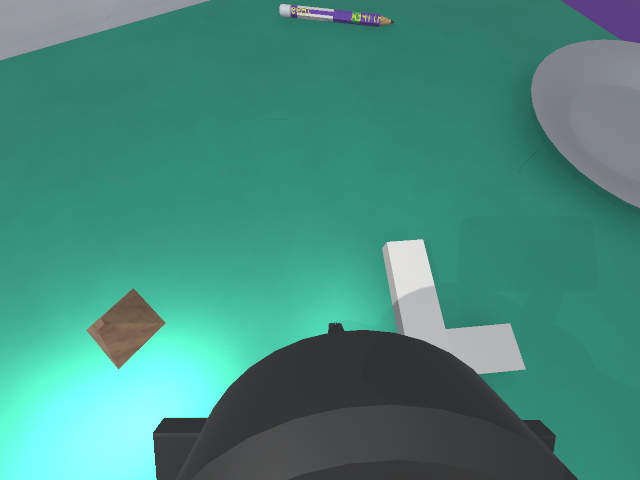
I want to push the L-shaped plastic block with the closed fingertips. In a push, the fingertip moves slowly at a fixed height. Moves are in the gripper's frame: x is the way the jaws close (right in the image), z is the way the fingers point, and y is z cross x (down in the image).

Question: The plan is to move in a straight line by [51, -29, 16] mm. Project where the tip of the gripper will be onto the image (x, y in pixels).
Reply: [416, 271]

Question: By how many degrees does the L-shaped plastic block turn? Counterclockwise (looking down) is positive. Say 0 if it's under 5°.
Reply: -26

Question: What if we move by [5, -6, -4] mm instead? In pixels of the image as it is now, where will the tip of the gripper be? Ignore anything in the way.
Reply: [343, 319]
